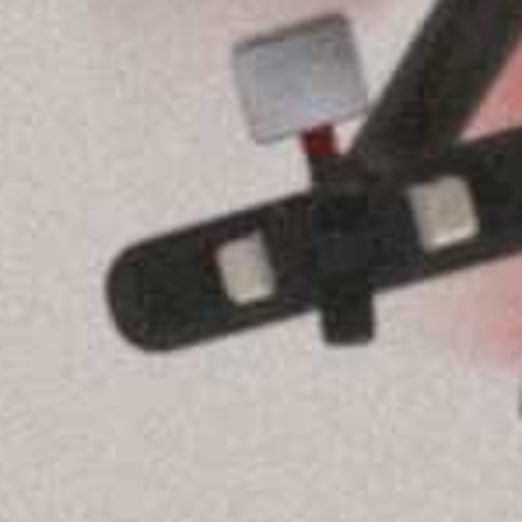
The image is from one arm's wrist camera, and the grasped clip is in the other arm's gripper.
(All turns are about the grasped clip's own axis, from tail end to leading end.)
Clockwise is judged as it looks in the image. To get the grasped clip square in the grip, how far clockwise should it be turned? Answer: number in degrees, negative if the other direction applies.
-12
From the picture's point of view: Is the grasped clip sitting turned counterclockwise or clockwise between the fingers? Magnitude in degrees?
12° clockwise
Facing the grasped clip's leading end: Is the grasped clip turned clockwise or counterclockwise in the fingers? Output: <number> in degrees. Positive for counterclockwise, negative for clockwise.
-12
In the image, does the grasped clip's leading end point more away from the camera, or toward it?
Toward
